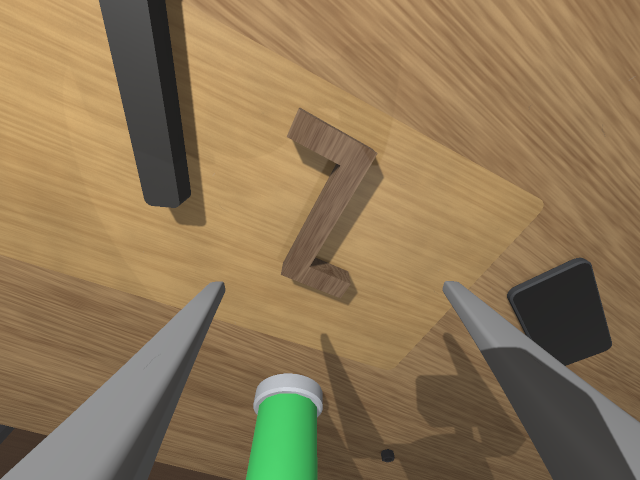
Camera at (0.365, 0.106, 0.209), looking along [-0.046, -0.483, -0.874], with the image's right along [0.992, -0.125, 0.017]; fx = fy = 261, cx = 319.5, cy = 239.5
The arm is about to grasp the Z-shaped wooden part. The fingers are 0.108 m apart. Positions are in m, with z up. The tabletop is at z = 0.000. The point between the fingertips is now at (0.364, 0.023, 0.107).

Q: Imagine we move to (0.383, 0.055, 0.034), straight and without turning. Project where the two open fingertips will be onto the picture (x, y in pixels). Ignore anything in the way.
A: (270, 176) and (430, 177)

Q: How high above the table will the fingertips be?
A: 0.034 m

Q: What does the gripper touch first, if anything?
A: Nothing

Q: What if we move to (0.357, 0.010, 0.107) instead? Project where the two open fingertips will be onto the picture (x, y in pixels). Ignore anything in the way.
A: (219, 307) and (426, 307)

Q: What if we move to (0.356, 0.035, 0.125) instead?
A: (183, 292) and (446, 291)

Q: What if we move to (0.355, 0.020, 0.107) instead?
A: (208, 292) and (424, 291)

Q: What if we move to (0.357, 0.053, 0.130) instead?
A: (162, 264) and (458, 263)

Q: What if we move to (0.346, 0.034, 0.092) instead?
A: (193, 255) and (398, 255)

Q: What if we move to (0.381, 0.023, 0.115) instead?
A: (256, 293) and (488, 293)

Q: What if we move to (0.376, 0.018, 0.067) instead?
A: (265, 249) and (435, 249)

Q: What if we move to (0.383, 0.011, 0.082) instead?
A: (275, 271) and (455, 271)
